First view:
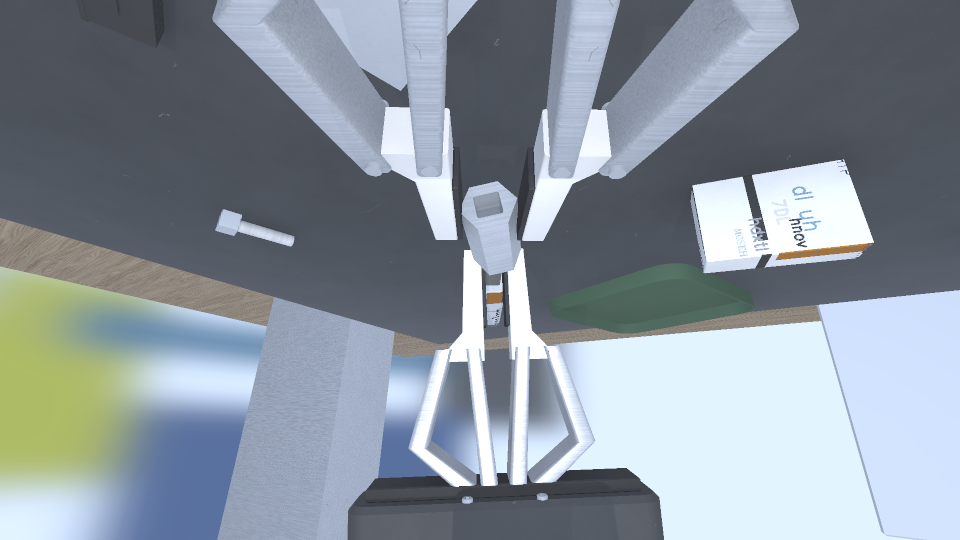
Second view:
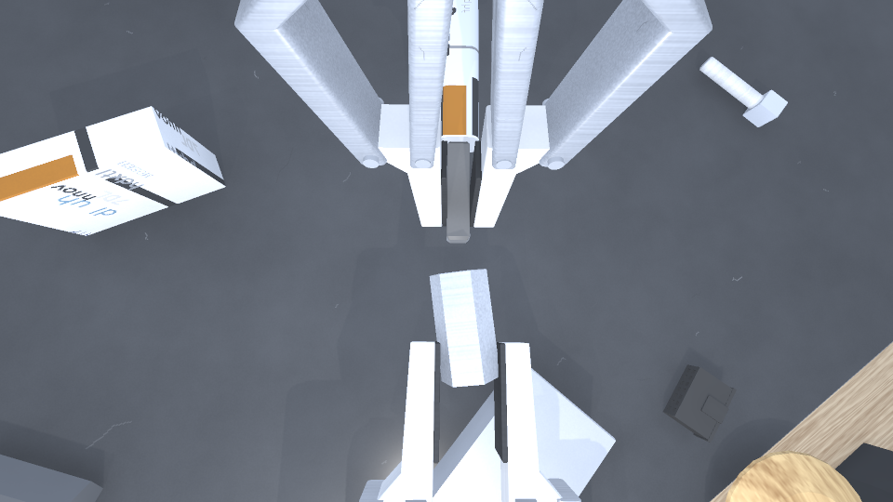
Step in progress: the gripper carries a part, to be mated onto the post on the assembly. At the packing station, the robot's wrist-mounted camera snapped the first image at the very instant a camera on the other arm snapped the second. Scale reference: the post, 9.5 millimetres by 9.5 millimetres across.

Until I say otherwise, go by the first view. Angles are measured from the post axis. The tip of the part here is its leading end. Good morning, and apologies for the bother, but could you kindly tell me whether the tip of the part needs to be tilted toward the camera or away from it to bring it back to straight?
Away
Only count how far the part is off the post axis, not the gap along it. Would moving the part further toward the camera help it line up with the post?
No
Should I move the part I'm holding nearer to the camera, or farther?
I should move it farther.
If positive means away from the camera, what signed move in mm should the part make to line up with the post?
+9.5 mm
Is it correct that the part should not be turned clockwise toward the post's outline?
No
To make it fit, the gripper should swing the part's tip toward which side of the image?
Left
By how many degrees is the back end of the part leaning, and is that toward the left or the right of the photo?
8°, toward the left.
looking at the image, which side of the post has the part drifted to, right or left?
right
